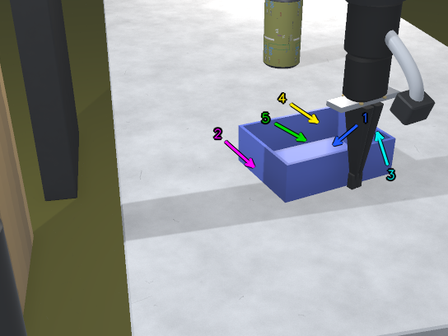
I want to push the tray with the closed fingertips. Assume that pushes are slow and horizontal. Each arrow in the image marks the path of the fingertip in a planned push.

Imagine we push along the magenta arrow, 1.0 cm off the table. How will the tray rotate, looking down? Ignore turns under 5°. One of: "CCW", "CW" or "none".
CCW
